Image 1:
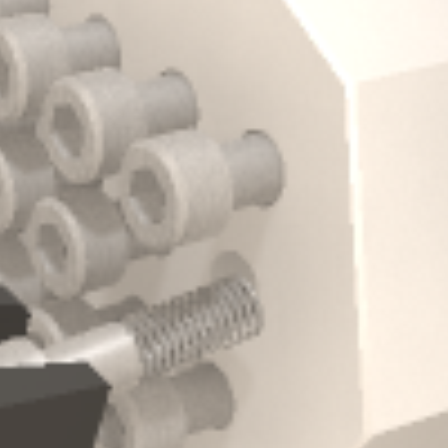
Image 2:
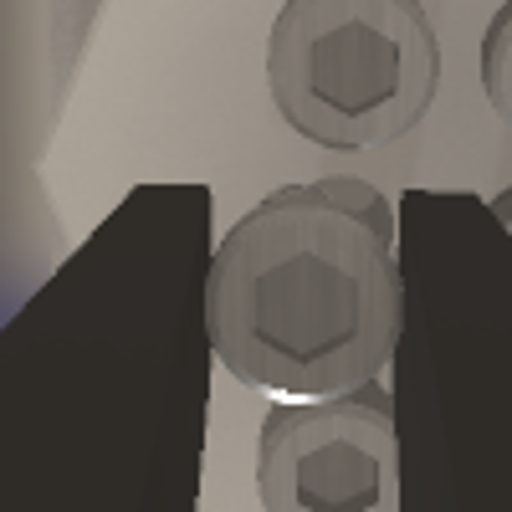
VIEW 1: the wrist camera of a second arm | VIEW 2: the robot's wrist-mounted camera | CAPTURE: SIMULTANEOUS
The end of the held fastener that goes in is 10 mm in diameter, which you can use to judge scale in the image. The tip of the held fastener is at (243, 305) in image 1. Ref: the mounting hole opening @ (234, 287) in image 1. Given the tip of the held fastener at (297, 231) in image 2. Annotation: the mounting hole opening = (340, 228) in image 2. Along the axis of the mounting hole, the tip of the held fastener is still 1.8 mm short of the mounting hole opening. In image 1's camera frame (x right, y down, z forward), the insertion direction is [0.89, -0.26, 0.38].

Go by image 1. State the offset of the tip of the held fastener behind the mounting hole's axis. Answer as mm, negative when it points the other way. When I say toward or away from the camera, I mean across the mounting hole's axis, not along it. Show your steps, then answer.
Image 1: leading end at (243, 305), mounting hole at (234, 287)
Image 2: leading end at (297, 231), mounting hole at (340, 228)
Let g be the gap along the axis, d the offset away from image 1's camera, and s the offset downward in image 1
s ≈ 2.9 mm
In image 1 it looks -0.6 mm out along the axis: 0.81 g + 0.58 d = -0.6
In image 2 it looks -4.4 mm across the axis (right is positive): 0.83 d - 0.56 s = -4.4
Solving: g = 1.7 mm, d = -3.3 mm
=> -3.3
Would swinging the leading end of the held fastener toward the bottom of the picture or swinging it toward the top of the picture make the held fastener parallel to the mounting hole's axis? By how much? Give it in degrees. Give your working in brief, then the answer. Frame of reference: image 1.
Leading end at (243, 305)
20 mm back along its center line: (127, 352)
If it were straight, that would be at (129, 337)
The difference has a component of 13.2 px toward the bottom of the picture
At about 7.06 px/mm, that's 13.2 / 7.06 = 1.9 mm
Its rear end leans asin(1.9 / 20) = 5° that way, so its leading end points toward the top of the picture
=> down, 5°
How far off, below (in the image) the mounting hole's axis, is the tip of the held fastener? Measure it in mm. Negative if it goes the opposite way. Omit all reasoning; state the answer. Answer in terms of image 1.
2.9
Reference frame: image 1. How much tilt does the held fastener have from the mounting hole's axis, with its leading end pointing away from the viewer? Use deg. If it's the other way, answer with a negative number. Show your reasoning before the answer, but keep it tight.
Leading end at (243, 305)
20 mm back along its center line: (127, 352)
If it were straight, that would be at (129, 337)
The difference has a component of 7.2 px away from the viewer
At about 3.82 px/mm, that's 7.2 / 3.82 = 1.9 mm
Its rear end leans asin(1.9 / 20) = 5° that way, so its leading end points toward the viewer
=> -5
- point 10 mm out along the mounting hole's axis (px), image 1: (178, 302)
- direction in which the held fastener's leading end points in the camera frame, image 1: [0.89, -0.36, 0.28]
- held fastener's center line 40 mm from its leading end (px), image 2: (303, 300)
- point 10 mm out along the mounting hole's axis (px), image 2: (343, 255)
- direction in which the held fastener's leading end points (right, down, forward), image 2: [-0.02, -0.15, 0.99]
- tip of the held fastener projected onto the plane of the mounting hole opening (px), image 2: (297, 227)
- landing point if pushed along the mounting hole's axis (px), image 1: (253, 302)
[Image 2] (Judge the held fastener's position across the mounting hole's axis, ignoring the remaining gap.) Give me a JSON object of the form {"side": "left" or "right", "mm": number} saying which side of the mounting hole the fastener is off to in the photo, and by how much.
{"side": "left", "mm": 4.5}
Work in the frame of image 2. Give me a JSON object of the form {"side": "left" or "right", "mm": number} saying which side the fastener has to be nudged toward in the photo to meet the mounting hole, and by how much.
{"side": "right", "mm": 4.5}
